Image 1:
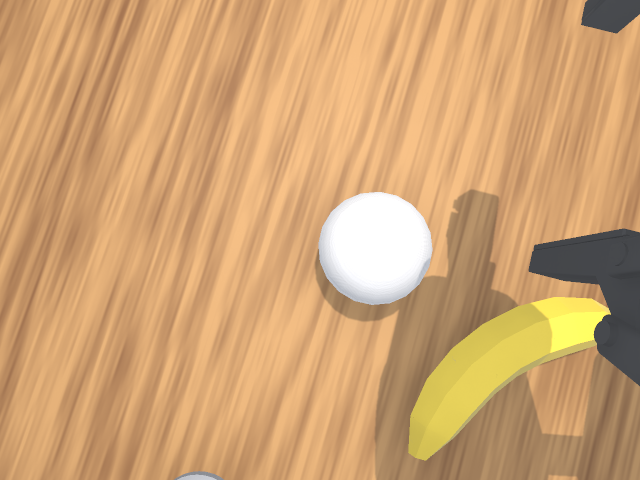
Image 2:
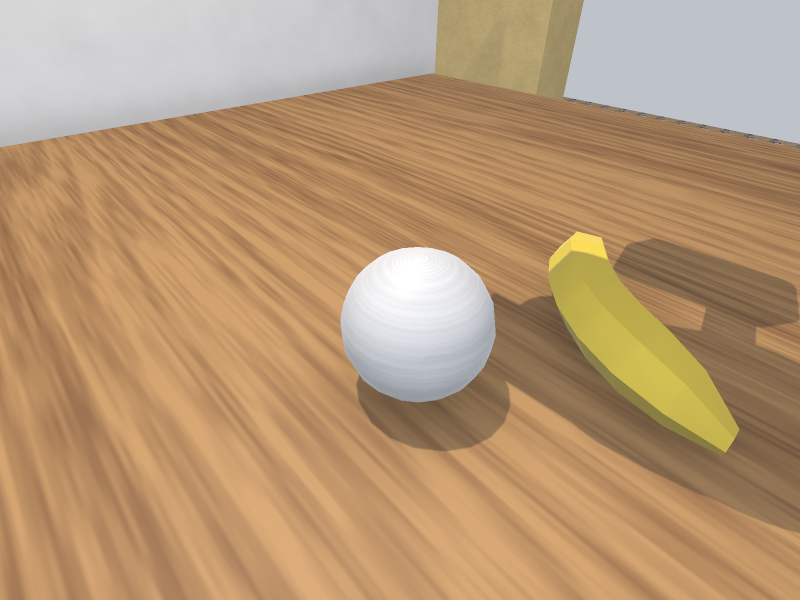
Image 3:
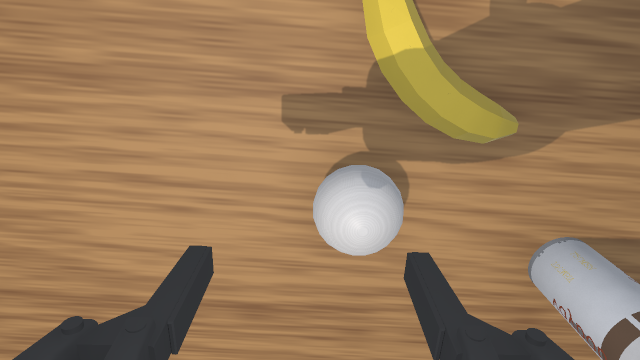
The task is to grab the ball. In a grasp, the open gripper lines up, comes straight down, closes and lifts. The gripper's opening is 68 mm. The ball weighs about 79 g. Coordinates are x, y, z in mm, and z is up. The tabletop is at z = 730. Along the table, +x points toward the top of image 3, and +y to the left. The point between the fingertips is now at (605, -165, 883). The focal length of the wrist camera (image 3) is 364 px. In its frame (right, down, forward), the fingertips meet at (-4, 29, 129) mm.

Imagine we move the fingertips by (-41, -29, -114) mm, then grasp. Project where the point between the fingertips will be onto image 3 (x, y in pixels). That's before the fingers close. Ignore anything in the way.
(355, 218)

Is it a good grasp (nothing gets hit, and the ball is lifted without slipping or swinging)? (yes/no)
yes

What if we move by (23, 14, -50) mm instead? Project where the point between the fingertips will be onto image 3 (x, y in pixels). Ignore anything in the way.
(279, 157)

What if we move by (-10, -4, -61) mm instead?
(319, 212)

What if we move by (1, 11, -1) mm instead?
(280, 257)
